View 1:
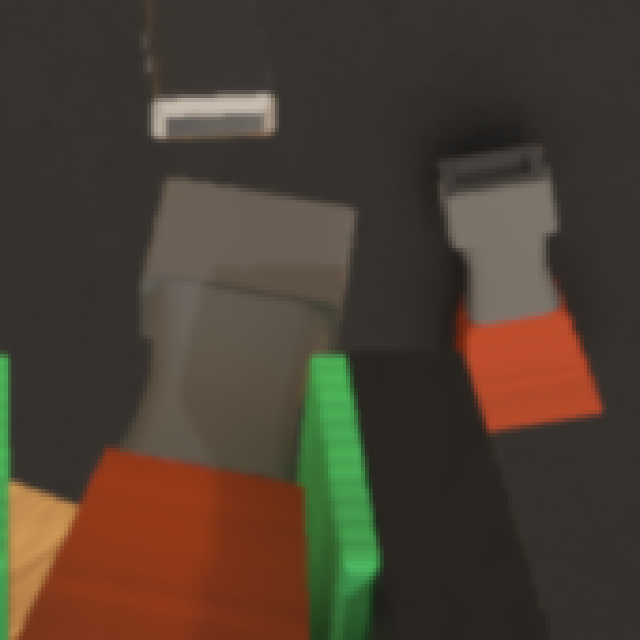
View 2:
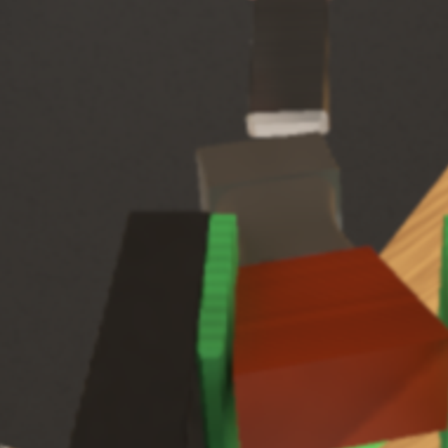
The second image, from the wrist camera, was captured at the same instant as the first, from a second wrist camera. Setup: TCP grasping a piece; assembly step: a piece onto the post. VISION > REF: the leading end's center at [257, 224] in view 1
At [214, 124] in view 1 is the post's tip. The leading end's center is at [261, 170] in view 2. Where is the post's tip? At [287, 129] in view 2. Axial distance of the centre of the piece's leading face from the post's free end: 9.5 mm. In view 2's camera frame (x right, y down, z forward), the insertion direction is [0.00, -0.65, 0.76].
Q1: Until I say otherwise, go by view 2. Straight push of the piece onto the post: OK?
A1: No. Swing the piece's back end 12 degrees left and 16 degrees farther from the camera, pivoting on its leading end. Turn it 3 degrees counterclockwise, as seen from its back end. Move the piece 2.9 mm right and 2.4 mm farther from the camera. Then guide it straight on.

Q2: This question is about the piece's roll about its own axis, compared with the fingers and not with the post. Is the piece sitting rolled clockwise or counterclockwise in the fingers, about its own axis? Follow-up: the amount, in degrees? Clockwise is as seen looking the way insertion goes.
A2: counterclockwise, 2 degrees

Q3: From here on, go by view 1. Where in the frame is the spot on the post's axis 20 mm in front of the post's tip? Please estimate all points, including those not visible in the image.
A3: [234, 285]

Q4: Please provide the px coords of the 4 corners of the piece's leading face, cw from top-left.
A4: [165, 173], [356, 205], [348, 273], [163, 241]

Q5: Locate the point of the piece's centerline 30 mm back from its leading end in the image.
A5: [187, 574]

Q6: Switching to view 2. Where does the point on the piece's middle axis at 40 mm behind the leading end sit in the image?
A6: [342, 386]

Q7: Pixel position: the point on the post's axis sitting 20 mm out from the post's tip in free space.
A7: [283, 255]

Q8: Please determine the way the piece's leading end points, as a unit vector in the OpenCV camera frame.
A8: [-0.23, -0.41, 0.88]

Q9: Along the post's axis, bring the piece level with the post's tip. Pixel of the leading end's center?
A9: [264, 113]

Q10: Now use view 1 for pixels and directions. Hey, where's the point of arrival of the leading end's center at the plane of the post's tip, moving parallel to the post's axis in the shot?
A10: [247, 151]

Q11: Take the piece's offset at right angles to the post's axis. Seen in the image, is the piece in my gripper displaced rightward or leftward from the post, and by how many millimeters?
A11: Rightward, 2.3 mm
